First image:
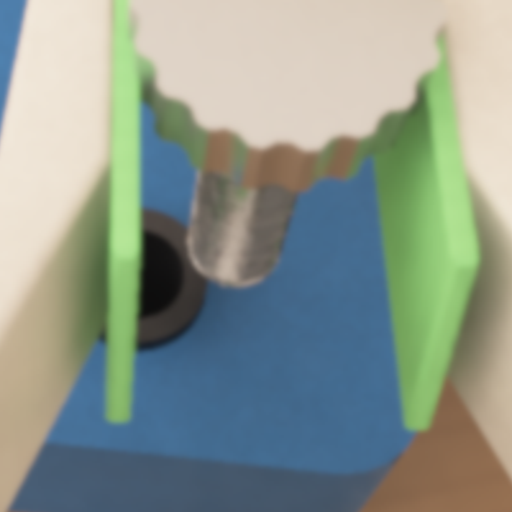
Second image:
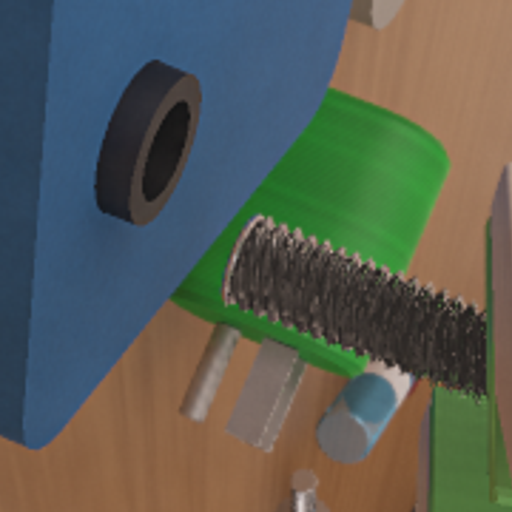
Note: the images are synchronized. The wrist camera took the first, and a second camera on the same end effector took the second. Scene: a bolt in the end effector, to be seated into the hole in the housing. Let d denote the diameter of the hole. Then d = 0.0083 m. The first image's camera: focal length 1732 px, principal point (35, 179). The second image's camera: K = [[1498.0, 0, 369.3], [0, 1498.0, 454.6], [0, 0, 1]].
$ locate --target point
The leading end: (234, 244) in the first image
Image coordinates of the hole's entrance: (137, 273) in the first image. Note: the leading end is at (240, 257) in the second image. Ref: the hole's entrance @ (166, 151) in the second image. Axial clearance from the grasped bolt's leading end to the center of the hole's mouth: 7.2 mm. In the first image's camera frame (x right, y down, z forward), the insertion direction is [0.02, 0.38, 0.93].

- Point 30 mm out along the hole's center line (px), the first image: (150, 136)
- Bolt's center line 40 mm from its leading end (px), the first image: (282, 25)
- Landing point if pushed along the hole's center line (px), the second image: (160, 225)
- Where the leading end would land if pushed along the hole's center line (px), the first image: (227, 272)
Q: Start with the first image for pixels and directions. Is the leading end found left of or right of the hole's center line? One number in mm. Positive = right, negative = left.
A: 7.7
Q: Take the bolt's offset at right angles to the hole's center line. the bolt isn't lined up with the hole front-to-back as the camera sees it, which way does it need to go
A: forward, toward the camera
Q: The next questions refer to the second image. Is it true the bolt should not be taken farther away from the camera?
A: Yes
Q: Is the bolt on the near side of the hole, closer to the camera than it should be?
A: No
